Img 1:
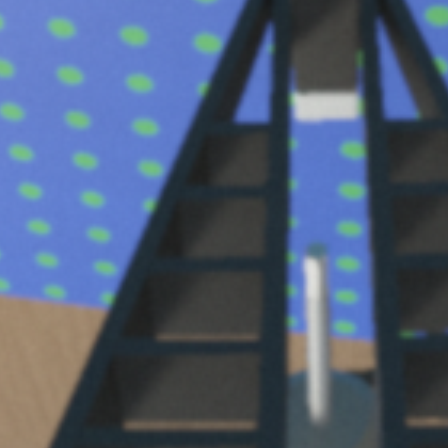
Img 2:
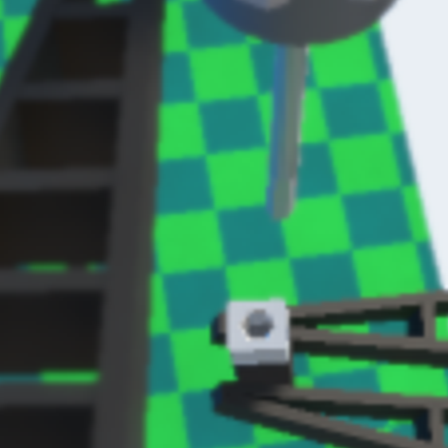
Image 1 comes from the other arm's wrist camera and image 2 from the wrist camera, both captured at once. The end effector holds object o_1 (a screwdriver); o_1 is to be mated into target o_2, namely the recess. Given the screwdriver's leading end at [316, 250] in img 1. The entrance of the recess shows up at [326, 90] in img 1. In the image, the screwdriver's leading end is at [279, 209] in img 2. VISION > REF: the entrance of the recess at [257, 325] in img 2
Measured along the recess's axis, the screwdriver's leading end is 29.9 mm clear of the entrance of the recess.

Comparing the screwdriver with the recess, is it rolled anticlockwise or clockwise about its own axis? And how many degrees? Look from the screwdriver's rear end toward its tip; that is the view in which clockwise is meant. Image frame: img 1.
Can't tell exactly from this view: probably between 19° clockwise and 12° anticlockwise. A closer look or another angle would help.
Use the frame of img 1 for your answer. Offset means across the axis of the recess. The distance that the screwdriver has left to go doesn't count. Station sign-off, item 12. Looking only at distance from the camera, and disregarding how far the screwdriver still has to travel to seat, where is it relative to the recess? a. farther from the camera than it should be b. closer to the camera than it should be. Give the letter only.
b
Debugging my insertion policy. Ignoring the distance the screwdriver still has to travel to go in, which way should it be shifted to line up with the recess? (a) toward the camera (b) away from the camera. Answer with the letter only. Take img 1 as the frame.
b
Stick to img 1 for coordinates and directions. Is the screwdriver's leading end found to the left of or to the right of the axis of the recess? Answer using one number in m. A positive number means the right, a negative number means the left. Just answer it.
-0.0016
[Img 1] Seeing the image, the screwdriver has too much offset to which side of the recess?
The left
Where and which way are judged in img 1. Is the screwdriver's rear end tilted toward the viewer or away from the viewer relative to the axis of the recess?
toward
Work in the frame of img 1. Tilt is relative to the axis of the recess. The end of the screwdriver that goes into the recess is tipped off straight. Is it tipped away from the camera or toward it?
away
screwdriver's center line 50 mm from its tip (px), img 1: [320, 421]
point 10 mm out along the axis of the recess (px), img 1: [327, 137]
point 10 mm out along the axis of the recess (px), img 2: [251, 293]
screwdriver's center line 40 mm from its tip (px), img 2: [294, 19]
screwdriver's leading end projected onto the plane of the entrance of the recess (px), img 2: [292, 312]
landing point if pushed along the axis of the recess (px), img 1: [312, 126]
